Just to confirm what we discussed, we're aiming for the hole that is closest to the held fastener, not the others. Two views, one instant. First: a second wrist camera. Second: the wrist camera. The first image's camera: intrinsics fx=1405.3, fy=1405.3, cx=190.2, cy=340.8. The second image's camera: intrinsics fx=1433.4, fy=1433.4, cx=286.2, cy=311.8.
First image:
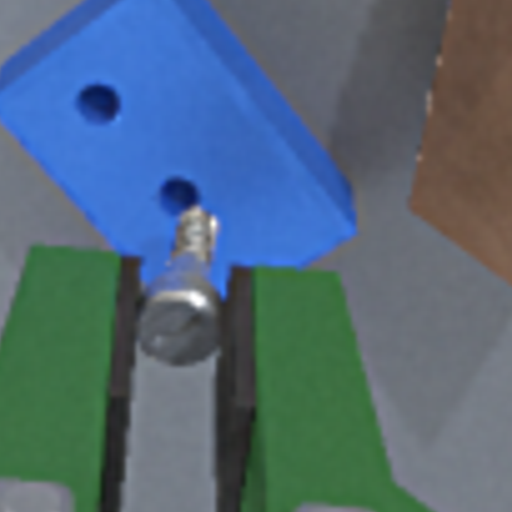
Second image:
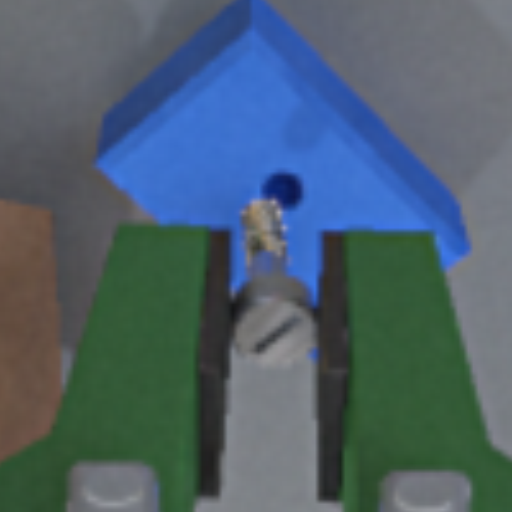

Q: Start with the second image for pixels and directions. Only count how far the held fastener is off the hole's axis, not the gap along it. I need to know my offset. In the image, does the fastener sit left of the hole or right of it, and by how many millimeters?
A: Left of it, 3 mm
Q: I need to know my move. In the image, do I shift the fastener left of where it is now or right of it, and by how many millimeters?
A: Right of it, 3 mm
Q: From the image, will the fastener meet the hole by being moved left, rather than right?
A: No
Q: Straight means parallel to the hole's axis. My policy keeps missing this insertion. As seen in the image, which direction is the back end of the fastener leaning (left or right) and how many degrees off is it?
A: Right, 3 degrees
